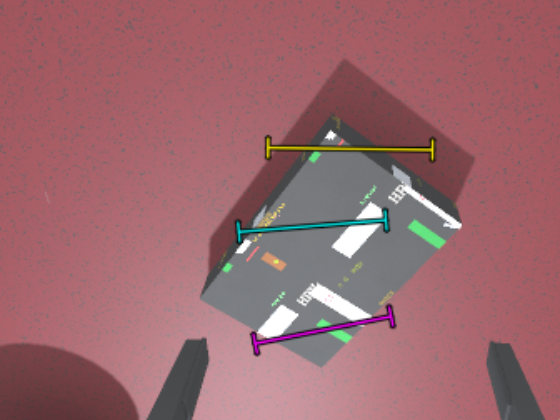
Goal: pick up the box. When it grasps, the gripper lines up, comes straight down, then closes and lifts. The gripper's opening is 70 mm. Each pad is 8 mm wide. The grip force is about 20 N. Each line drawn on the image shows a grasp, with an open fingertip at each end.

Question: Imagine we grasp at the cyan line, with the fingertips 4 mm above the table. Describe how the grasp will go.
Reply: A finger hits the box on the way in.
